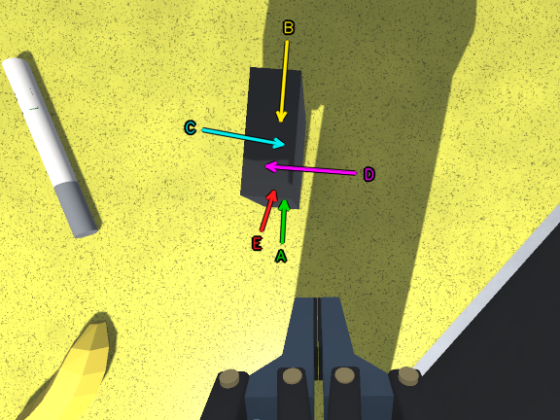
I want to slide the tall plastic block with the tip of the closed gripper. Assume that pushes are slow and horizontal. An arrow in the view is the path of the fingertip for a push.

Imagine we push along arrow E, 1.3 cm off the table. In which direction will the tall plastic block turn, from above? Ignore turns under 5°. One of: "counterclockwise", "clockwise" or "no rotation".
no rotation
